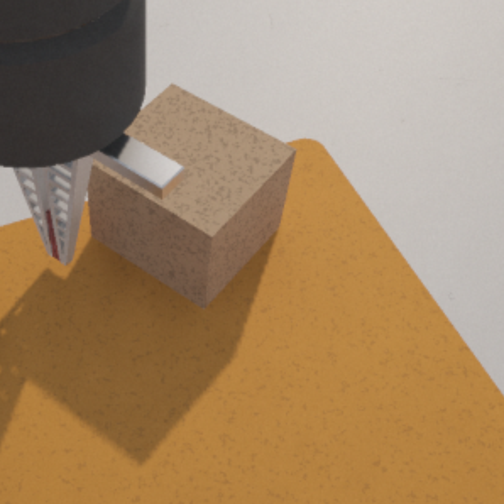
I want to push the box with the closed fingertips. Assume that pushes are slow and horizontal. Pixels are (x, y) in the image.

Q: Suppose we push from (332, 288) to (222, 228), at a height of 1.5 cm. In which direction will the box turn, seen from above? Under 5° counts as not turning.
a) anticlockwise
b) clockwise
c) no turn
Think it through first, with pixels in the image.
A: In the image, it goes mostly left.
The center of mass is at (188, 195). Projected to the push's height, it's at (187, 208).
The push's line passes through the center of mass.
Pushing left, through the center of mass, slides it with almost no turn.
Answer: c
